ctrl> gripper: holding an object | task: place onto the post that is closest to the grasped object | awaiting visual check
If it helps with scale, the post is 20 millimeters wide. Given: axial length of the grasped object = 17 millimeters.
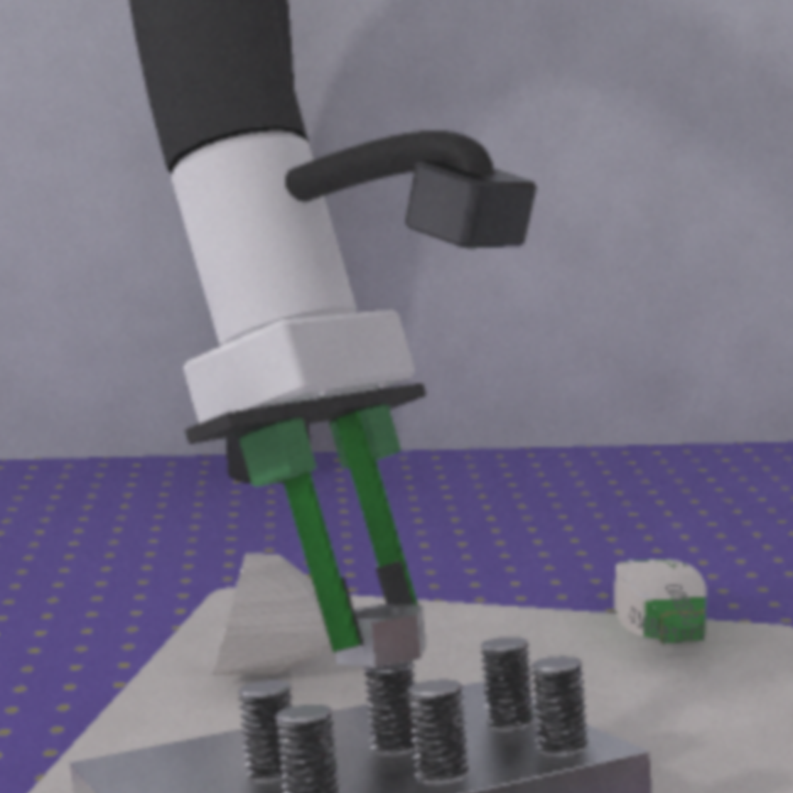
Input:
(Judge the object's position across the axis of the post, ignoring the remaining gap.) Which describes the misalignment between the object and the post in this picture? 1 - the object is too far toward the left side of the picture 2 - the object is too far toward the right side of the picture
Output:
1
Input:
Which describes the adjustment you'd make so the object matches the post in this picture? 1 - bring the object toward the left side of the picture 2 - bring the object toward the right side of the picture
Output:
2
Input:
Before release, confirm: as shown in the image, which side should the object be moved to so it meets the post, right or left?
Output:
Right
